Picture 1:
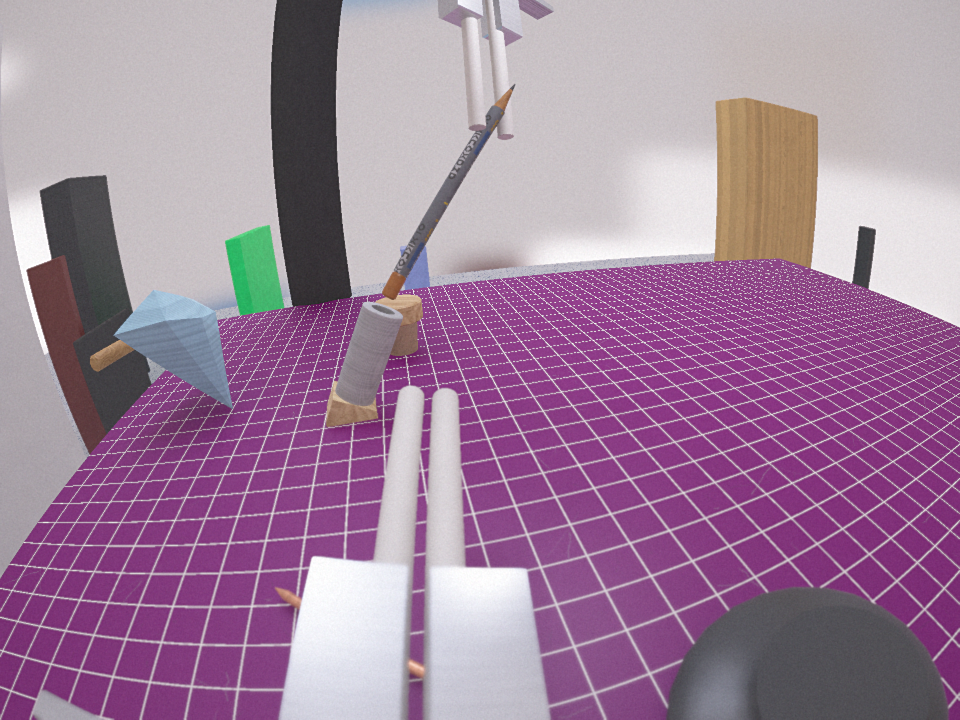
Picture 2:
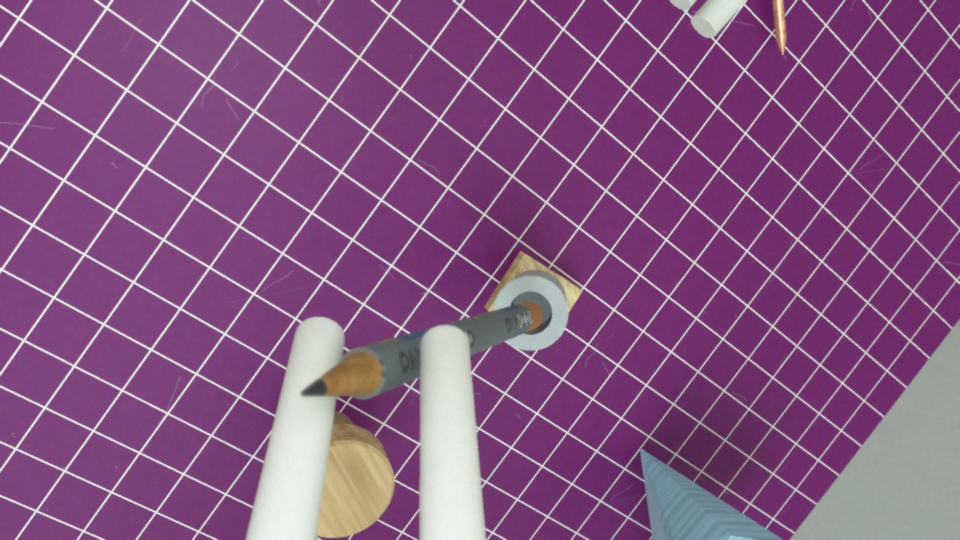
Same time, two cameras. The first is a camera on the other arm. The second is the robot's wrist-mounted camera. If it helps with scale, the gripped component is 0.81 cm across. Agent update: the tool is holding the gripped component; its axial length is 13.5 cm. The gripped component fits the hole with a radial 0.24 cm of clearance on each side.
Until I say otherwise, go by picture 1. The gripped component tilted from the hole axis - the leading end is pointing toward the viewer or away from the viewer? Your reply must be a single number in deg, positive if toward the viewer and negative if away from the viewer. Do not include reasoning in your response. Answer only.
7

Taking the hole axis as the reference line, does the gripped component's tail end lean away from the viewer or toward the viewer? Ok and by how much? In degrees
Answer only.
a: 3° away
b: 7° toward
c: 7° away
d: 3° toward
c
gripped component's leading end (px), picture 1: (387, 297)
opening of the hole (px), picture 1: (383, 309)
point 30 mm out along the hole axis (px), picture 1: (403, 255)
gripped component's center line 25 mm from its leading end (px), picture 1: (411, 254)
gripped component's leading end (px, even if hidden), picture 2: (529, 315)
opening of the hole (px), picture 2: (530, 313)
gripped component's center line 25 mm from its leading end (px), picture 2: (507, 323)
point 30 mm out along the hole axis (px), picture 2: (526, 322)
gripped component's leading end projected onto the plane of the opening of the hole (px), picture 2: (530, 313)
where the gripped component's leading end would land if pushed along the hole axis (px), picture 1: (383, 309)
